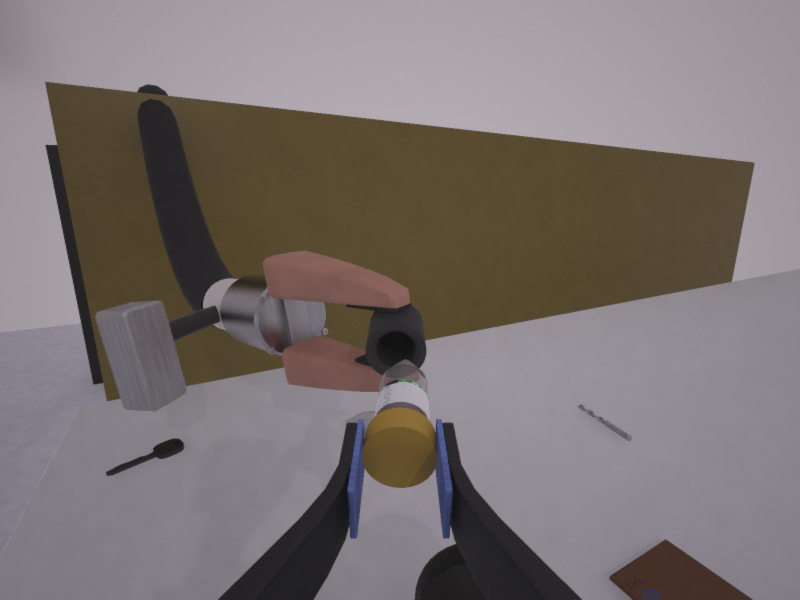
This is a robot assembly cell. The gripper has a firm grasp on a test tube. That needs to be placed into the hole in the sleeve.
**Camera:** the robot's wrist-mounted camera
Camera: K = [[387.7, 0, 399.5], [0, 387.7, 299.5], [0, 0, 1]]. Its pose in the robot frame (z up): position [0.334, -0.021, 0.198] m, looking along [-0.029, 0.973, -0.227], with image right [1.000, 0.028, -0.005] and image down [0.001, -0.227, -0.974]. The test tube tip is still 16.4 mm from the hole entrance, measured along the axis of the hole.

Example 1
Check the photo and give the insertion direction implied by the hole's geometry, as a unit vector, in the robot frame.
[-0.03, 0.99, 0.12]
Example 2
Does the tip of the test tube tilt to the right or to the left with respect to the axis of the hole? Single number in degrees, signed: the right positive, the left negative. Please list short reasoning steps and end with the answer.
Tip at (405, 364)
50 mm back along its center line: (400, 445)
If it were straight, that would be at (407, 447)
The difference has a component of 7.8 px to the left
At about 3.33 px/mm, that's 7.8 / 3.33 = 2.3 mm
Its tail end leans asin(2.3 / 50) = 3° that way, so its tip points to the right
Answer: +3
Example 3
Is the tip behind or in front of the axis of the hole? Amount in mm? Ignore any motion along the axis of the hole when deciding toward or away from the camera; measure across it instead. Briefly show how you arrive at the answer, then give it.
Tip at (405, 364), hole at (395, 351)
Gap along the axis ≈ 16.4 mm
Pushed straight in, it lands at (405, 346)
Its miss has a component of 5.2 px toward the viewer
Scale that way ≈ 1.93 px/mm
Offset = 5.2 / 1.93 = 2.7 mm
Answer: In front, 2.7 mm
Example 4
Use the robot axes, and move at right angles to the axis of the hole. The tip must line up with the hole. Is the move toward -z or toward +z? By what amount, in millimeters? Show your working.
Move to the right ≈ -4.3 mm, along [1.00, 0.03, 0.00]
Move away from the viewer ≈ 2.7 mm, along [-0.01, 0.12, -0.99]
z: -4.3 × 0.0 + 2.7 × -0.99 = -2.7 mm
Answer: -z, 2.7 mm
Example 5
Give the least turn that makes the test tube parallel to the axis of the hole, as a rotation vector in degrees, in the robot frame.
[1, 0, 3]
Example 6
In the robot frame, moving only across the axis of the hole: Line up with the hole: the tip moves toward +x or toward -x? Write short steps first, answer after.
Move to the right ≈ -4.3 mm, along [1.00, 0.03, 0.00]
Move away from the viewer ≈ 2.7 mm, along [-0.01, 0.12, -0.99]
x: -4.3 × 1.0 + 2.7 × -0.01 = -4.3 mm
Answer: -x
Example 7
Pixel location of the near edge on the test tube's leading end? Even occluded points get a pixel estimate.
(405, 359)
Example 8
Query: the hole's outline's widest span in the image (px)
41 px
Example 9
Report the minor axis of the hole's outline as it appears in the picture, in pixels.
36 px
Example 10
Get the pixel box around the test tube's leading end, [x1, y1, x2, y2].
[400, 359, 411, 369]
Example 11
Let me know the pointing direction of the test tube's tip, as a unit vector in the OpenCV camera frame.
[0.05, -0.33, 0.94]
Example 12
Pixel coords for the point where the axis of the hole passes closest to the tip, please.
(395, 369)
